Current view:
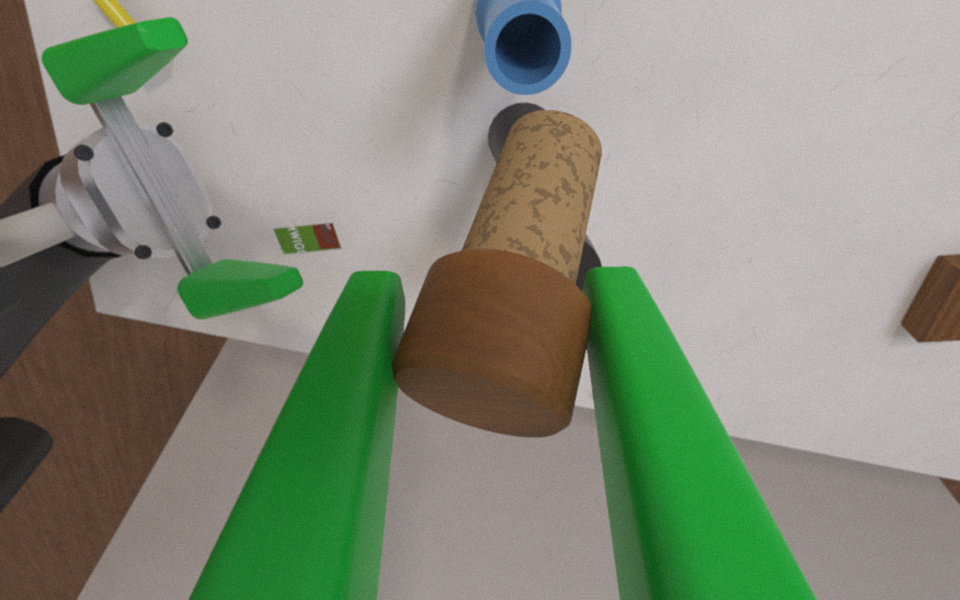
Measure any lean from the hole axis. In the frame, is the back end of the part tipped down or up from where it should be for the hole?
down

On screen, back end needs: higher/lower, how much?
Higher, 23°

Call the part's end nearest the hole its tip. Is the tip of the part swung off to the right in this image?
Yes.

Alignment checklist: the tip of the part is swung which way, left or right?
right
